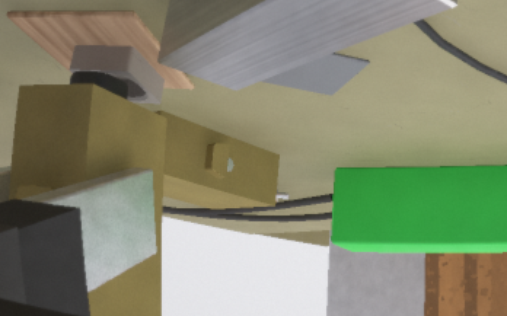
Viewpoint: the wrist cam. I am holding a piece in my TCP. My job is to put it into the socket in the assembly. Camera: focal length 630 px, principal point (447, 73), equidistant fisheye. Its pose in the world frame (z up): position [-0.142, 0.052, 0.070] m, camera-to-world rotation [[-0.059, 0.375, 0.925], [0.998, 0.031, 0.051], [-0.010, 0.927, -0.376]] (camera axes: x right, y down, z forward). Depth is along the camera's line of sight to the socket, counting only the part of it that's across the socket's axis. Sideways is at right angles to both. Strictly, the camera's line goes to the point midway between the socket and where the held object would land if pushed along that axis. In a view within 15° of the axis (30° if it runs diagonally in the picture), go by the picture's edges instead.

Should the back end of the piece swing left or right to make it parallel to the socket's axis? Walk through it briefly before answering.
Tip at (100, 79)
50 mm back along its center line: (89, 262)
If it were straight, that would be at (72, 261)
The difference has a component of 17.1 px right
At about 3.67 px/mm, that's 17.1 / 3.67 = 4.7 mm
Its back end leans asin(4.7 / 50) = 5° that way, so its tip points left
=> Left
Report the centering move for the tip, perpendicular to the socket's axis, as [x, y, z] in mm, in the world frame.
[16.5, -3.3, 0.0]
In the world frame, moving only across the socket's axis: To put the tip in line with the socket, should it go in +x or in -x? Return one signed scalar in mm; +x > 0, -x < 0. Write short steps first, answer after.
Move right ≈ 5.2 mm, along [0.49, 0.87, 0.00]
Move away from the camera ≈ 16.0 mm, along [0.87, -0.49, 0.00]
x: 5.2 × 0.49 + 16.0 × 0.87 = 16.5 mm
=> 16.5
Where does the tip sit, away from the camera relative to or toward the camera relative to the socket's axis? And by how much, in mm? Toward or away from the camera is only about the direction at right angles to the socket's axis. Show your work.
Tip at (100, 79), socket at (116, 87)
Gap along the axis ≈ 3.9 mm
Pushed straight in, it lands at (102, 66)
Its miss has a component of 17.3 px toward the camera
Scale that way ≈ 1.08 px/mm
Offset = 17.3 / 1.08 = 16.0 mm
=> Toward, 16.0 mm
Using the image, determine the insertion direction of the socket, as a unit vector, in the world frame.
[0.00, 0.00, -1.00]
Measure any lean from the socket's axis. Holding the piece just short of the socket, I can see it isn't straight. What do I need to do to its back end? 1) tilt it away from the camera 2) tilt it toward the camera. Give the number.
2
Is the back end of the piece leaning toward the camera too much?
No
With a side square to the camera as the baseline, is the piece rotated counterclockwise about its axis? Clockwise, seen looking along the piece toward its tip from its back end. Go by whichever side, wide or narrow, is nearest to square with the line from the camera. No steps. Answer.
Yes
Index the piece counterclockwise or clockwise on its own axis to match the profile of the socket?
Clockwise
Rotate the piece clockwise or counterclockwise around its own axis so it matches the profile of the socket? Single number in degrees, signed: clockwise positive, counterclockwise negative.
4
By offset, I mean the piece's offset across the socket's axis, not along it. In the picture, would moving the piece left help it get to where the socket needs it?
No
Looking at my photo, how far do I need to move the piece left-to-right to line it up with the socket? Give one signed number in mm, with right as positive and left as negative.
+5.2 mm
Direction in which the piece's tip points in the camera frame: [-0.02, -0.97, 0.25]
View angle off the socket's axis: 73°
